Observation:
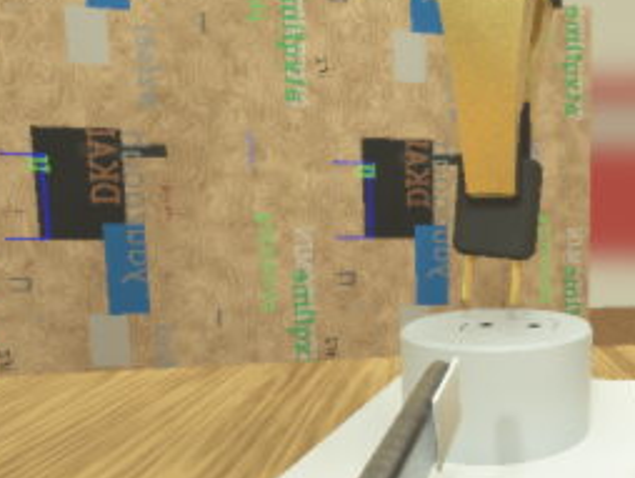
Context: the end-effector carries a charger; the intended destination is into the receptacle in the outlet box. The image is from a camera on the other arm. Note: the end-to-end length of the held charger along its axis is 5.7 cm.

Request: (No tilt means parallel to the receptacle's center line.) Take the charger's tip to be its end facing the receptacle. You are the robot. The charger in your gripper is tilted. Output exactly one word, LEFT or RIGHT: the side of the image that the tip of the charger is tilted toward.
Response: LEFT
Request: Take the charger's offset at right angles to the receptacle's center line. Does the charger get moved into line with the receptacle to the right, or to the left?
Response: right
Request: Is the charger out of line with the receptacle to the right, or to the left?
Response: left
